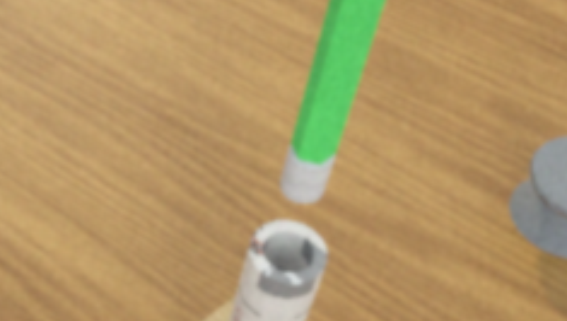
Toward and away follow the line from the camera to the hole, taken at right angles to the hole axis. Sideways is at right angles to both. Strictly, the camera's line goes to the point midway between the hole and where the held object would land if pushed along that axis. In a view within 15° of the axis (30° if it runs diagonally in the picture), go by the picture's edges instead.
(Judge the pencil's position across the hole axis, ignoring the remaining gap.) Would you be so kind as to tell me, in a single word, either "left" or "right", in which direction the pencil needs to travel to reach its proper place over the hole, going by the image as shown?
right
